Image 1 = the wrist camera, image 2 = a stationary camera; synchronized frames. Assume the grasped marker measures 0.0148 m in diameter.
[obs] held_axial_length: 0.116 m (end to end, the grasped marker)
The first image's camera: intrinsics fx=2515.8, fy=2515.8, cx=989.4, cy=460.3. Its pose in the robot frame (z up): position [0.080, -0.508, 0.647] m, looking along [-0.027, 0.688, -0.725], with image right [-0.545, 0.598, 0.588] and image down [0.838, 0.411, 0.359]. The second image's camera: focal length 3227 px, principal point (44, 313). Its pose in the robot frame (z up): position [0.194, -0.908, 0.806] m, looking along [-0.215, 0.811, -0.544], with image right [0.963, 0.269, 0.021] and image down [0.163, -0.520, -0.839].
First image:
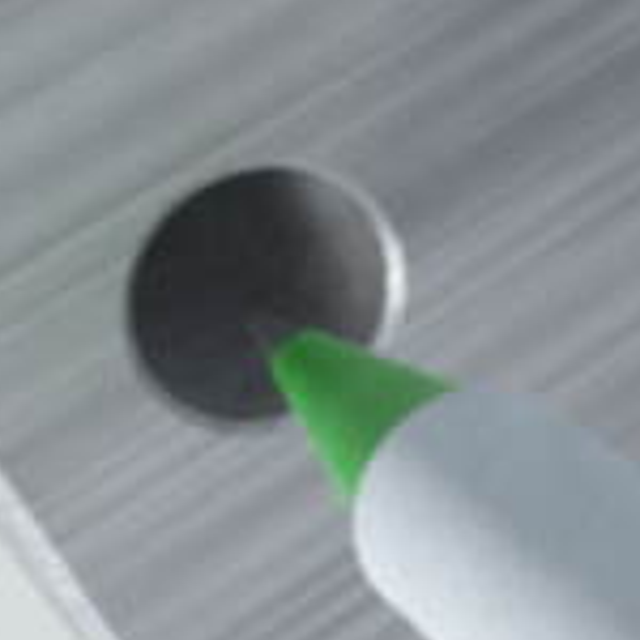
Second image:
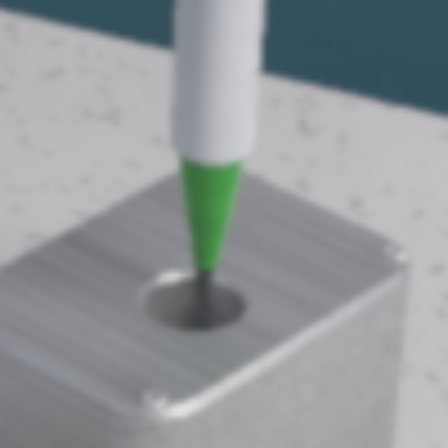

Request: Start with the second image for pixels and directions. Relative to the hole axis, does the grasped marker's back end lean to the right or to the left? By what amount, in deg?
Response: 0.1° left
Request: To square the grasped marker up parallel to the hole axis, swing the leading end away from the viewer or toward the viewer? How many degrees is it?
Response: 0.0°
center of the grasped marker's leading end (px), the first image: (259, 323)
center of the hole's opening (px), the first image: (267, 299)
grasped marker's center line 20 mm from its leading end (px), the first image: (380, 424)
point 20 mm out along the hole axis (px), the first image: (388, 399)
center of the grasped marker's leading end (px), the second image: (203, 301)
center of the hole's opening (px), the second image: (193, 301)
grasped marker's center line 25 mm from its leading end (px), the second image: (209, 182)
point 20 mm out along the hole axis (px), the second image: (198, 207)
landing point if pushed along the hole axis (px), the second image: (203, 301)
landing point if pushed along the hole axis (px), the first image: (258, 322)
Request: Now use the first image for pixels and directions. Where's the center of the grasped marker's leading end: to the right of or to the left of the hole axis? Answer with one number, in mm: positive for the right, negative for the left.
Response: -1
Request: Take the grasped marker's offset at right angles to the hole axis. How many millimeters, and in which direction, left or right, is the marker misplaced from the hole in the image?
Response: 1 mm, left
